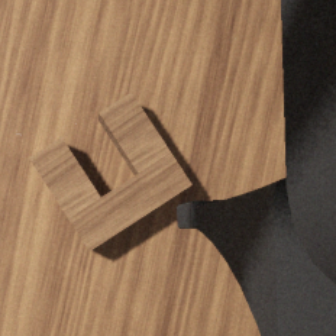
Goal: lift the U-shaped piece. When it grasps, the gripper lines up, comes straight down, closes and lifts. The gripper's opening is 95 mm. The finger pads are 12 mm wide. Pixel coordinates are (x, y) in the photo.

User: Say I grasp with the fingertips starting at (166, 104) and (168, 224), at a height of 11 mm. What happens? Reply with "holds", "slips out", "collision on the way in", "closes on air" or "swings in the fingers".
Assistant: slips out
